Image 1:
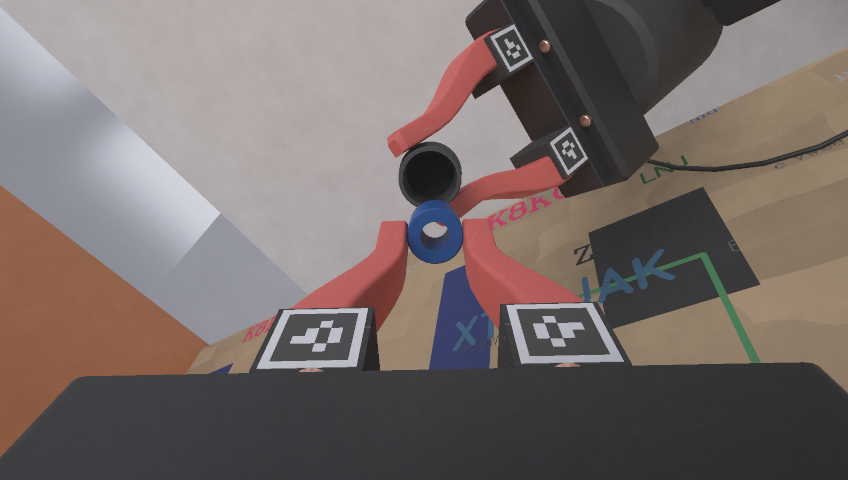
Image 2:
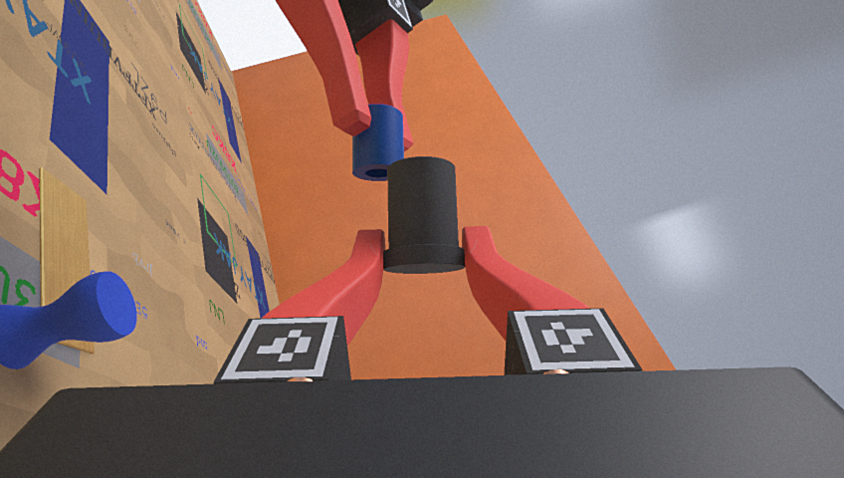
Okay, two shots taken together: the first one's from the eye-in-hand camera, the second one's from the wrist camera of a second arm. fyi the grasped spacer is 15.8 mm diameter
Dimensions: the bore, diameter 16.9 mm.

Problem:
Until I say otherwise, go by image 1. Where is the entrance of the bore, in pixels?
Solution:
(429, 178)
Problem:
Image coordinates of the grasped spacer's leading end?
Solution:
(434, 224)
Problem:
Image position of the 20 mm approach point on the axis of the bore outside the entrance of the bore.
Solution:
(429, 184)
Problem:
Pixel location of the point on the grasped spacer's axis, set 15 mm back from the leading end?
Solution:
(435, 233)
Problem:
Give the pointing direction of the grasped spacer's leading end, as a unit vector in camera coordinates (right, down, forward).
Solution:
[0.02, -0.20, 0.98]
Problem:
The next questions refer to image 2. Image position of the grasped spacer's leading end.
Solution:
(378, 173)
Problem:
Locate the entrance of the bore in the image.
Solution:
(421, 168)
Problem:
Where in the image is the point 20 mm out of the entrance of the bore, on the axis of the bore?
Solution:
(419, 103)
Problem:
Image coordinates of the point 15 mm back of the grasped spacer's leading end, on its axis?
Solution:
(377, 126)
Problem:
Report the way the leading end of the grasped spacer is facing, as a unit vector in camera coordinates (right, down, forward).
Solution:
[0.03, 0.98, -0.19]
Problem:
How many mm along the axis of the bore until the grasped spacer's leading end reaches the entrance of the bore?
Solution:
1.0 mm
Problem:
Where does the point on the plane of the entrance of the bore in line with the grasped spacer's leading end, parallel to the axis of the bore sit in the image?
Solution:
(378, 176)
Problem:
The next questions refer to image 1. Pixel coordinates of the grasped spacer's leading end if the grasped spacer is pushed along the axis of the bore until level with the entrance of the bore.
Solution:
(434, 224)
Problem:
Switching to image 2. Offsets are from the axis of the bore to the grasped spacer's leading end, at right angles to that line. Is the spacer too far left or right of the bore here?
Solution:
left
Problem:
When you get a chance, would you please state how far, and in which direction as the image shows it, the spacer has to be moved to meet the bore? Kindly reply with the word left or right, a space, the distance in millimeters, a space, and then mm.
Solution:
right 12.7 mm
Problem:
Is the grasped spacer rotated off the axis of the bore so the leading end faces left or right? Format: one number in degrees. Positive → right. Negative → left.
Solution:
0
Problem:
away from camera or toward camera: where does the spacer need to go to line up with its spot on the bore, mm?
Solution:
toward camera, 6.9 mm
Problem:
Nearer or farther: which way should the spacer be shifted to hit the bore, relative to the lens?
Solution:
Nearer
